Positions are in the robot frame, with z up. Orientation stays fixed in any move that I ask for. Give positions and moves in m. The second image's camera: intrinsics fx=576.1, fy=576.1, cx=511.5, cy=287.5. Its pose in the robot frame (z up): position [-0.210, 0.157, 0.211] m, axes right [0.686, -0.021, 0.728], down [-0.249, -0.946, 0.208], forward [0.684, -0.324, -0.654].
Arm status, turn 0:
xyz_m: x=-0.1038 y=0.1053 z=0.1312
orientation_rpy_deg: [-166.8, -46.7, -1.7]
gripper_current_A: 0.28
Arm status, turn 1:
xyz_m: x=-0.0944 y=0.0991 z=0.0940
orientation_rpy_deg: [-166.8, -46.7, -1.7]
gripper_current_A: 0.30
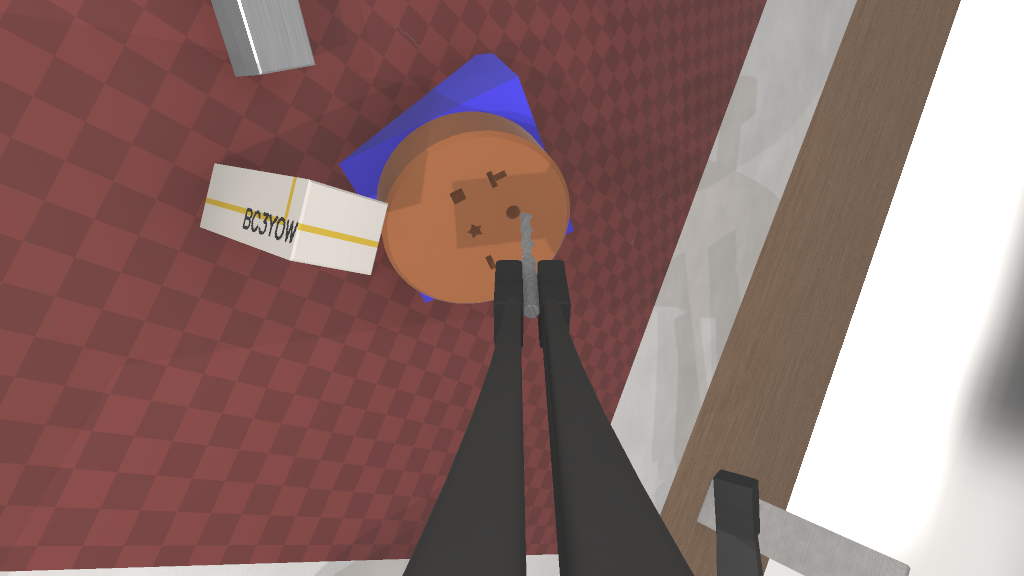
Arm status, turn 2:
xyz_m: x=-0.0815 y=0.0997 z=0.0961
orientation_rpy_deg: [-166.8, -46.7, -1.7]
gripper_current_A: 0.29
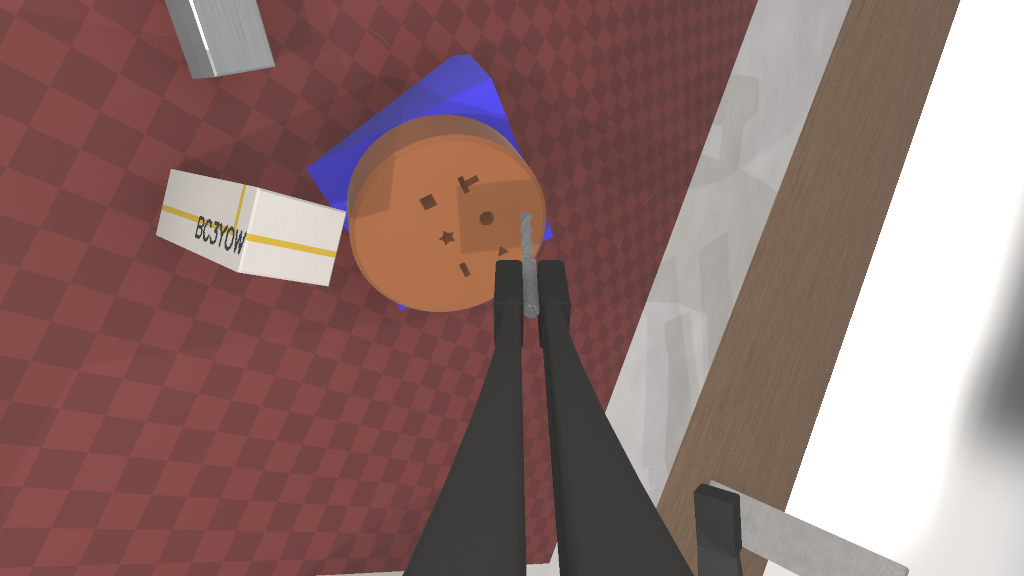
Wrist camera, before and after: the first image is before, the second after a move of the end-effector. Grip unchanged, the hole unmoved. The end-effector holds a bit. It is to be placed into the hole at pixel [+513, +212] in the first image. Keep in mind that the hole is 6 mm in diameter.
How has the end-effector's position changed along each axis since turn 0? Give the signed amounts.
x=0.0223 y=-0.0056 z=-0.0351
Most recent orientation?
[-166.8, -46.7, -1.7]
